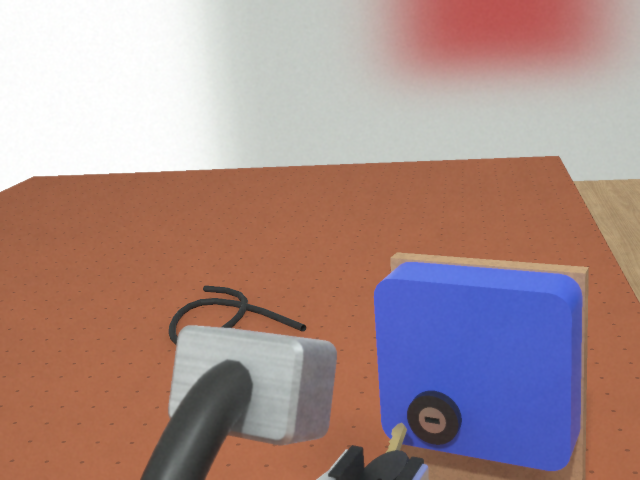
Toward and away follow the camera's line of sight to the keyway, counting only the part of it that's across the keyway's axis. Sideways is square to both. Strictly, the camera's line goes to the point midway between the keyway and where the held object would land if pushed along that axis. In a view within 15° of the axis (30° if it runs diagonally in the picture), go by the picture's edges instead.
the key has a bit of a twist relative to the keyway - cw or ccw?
ccw
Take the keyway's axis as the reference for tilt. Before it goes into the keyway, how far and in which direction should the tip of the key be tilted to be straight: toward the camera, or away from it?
2° away from the camera
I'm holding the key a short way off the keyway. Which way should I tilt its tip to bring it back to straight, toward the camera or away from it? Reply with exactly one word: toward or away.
away
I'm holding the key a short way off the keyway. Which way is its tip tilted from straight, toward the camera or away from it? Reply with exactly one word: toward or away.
toward
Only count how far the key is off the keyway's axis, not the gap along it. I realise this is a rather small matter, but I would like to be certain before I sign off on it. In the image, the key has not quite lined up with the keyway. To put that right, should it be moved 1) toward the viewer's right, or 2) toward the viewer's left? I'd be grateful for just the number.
1
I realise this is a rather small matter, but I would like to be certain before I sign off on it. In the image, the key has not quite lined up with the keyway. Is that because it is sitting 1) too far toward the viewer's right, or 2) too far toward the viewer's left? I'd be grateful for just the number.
2
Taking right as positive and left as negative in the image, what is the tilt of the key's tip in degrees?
-11°
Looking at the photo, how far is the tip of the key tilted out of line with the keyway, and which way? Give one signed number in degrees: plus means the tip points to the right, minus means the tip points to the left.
-11°
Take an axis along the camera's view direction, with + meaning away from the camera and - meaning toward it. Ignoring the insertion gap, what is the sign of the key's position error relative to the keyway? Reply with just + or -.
+
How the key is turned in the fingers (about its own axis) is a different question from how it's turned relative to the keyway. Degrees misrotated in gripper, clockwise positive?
-26°
